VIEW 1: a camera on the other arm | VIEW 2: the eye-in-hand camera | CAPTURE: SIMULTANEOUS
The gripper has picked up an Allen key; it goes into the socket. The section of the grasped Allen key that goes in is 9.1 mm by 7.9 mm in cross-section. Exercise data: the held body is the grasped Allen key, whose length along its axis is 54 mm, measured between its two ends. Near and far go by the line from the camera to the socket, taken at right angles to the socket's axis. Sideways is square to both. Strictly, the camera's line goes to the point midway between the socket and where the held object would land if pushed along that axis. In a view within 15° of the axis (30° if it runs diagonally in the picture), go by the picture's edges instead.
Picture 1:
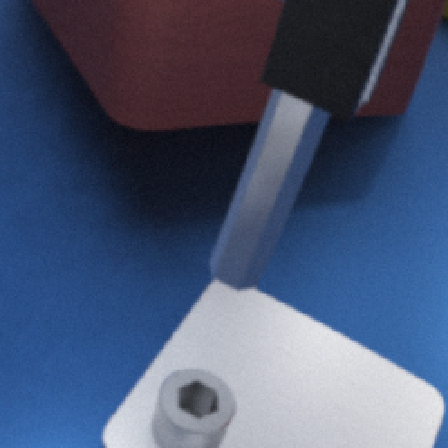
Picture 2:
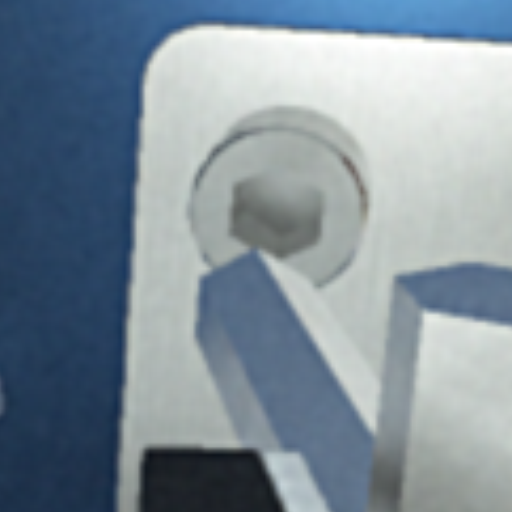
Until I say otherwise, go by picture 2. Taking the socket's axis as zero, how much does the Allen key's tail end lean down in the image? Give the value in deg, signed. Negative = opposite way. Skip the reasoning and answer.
2.2

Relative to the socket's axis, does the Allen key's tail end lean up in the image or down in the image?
Down

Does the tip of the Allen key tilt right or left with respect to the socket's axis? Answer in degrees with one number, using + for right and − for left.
-15.8

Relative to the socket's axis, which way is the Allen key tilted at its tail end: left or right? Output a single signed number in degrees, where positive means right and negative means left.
15.8

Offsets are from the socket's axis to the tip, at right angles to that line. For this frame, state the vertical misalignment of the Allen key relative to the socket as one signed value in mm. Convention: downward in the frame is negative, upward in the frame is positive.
+1 mm

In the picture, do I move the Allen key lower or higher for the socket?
Move it lower in the picture.
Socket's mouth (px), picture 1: x=197, y=399
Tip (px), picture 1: x=231, y=277
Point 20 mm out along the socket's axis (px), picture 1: x=218, y=338
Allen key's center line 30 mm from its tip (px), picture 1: x=296, y=114
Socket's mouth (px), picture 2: x=276, y=213
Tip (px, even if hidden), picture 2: x=249, y=305
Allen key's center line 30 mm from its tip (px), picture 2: x=346, y=482
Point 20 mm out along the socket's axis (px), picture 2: x=255, y=269
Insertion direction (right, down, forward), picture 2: [0.26, -0.27, 0.93]
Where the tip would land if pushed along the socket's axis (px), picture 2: x=287, y=202
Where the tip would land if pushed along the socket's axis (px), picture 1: x=194, y=393
